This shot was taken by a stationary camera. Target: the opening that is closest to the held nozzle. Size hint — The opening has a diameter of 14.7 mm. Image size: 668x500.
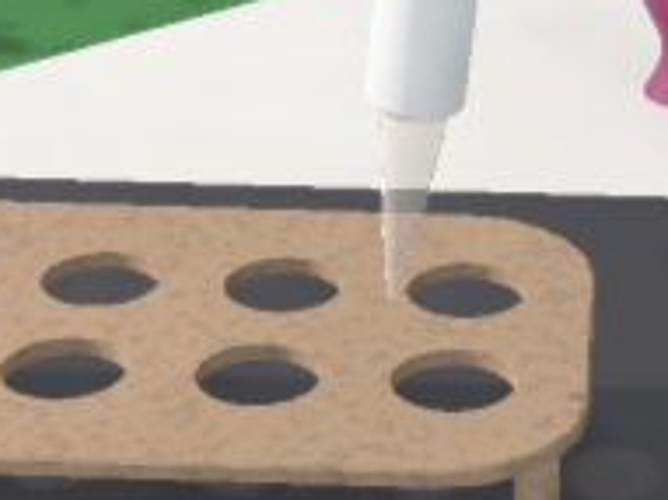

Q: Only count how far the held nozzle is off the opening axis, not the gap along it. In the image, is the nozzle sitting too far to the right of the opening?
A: No
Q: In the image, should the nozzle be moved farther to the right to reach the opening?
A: Yes
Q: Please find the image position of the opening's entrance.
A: (453, 380)
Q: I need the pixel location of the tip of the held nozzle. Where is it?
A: (393, 296)
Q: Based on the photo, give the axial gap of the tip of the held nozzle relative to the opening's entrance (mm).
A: 10.7 mm
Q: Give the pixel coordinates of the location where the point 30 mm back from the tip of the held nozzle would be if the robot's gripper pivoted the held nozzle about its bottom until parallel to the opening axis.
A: (388, 47)
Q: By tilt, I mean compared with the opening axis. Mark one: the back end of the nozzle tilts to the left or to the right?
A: right
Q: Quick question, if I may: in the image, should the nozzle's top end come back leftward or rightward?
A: It should come back 7° leftward.
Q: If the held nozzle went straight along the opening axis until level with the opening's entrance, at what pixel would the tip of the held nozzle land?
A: (394, 378)
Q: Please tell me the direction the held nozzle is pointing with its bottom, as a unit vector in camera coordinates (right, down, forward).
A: [-0.13, 0.86, 0.50]
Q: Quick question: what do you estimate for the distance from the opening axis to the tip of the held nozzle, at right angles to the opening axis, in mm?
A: 6.8 mm
